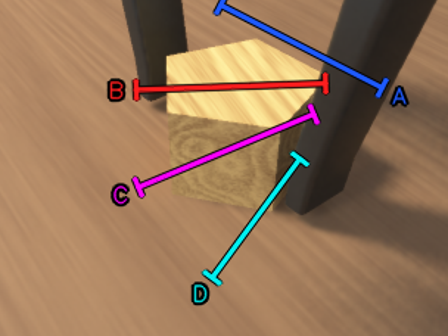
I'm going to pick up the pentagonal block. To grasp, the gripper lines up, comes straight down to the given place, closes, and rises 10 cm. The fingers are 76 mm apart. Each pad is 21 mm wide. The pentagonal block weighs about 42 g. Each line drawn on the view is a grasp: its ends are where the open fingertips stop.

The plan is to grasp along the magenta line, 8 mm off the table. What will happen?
It's held firmly, and lifts cleanly.
